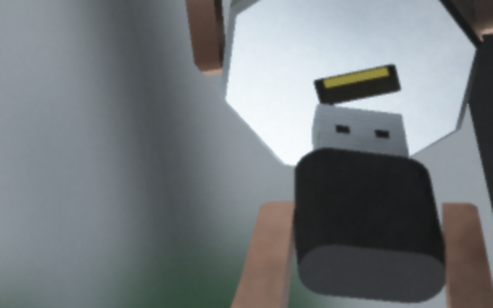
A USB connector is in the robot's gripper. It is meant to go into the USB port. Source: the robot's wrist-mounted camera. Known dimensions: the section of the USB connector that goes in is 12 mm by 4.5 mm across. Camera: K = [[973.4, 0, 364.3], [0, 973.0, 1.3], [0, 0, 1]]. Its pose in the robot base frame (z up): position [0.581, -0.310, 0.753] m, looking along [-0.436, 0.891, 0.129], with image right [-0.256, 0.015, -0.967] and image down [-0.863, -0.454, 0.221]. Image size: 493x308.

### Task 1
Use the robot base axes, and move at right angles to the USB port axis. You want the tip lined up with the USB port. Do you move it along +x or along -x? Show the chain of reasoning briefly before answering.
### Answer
Move right ≈ 0.2 mm, along [-0.24, 0.04, -0.97]
Move farther from the camera ≈ 1.6 mm, along [-0.97, 0.01, 0.24]
x: 0.2 × -0.24 + 1.6 × -0.97 = -1.6 mm
Answer: -x

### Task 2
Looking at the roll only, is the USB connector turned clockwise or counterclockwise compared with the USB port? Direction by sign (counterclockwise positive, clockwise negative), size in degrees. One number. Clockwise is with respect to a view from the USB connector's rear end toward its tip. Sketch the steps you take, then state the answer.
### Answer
Across its tip, its midline runs from (313, 116) to (399, 126)
Matched to the USB port, that would run from (314, 131) to (399, 111)
So it's rolled about 24° clockwise
Answer: -24

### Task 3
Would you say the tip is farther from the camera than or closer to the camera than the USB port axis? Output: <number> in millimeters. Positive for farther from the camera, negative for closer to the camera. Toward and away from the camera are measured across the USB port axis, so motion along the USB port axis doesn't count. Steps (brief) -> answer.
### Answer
Tip at (356, 121), USB port at (357, 85)
Gap along the axis ≈ 11.6 mm
Pushed straight in, it lands at (355, 76)
Its miss has a component of 9.1 px closer to the camera
Scale that way ≈ 5.72 px/mm
Offset = 9.1 / 5.72 = 1.6 mm
Answer: -1.6

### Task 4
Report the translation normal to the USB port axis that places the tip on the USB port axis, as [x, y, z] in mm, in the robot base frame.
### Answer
[-1.6, 0.0, 0.1]

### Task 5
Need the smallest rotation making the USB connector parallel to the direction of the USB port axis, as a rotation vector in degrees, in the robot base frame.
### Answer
[-3, 0, 0]

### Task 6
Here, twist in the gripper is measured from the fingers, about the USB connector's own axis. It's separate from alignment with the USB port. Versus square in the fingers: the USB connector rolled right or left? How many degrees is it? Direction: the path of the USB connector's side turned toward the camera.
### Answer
right, 12°

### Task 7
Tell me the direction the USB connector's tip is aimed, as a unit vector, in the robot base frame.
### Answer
[0.02, 1.00, 0.08]

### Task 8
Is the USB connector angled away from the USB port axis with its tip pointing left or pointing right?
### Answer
left

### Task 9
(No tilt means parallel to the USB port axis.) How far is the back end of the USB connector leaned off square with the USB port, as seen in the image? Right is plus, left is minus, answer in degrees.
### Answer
3°

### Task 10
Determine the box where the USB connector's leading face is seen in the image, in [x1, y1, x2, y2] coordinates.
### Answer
[310, 102, 402, 140]

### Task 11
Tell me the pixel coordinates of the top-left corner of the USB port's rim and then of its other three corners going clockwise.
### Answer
(312, 80), (395, 63), (402, 91), (320, 107)

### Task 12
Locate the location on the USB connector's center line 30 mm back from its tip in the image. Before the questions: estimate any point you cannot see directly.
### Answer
(373, 274)

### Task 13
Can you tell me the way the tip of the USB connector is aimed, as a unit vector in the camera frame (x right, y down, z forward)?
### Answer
[-0.07, -0.45, 0.89]

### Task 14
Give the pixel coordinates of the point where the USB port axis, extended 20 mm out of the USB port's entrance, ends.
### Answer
(359, 168)
